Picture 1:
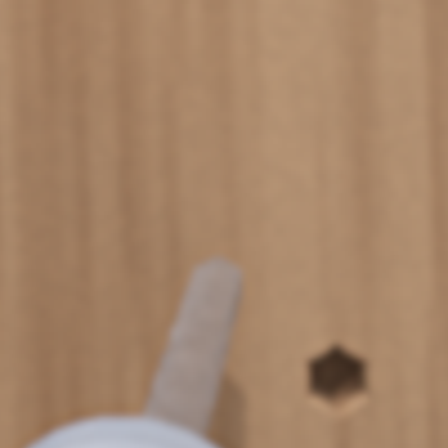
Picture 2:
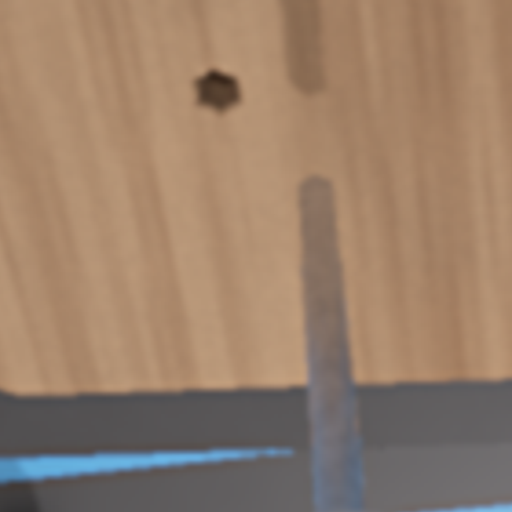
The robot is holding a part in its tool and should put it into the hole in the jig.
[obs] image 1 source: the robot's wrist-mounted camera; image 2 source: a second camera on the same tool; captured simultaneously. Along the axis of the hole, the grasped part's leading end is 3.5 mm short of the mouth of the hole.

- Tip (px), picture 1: (218, 281)
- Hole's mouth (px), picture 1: (337, 380)
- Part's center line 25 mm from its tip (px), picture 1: (173, 430)
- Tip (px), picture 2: (315, 189)
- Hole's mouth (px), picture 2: (217, 91)
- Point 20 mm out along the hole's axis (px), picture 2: (182, 251)
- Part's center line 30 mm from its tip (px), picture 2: (336, 451)
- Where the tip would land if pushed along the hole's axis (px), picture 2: (319, 163)
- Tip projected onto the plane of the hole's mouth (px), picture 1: (215, 265)
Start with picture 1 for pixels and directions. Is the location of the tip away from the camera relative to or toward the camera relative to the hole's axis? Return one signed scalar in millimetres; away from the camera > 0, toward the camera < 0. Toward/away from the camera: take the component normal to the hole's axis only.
-8
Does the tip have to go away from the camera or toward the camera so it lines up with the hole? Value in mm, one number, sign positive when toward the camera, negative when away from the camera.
-8
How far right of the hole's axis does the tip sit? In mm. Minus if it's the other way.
-6
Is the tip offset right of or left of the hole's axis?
Left
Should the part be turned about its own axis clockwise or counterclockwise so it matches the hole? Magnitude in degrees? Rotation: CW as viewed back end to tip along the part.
Counterclockwise, 3.3 degrees
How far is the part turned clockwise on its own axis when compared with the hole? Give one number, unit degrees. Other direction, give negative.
3.3
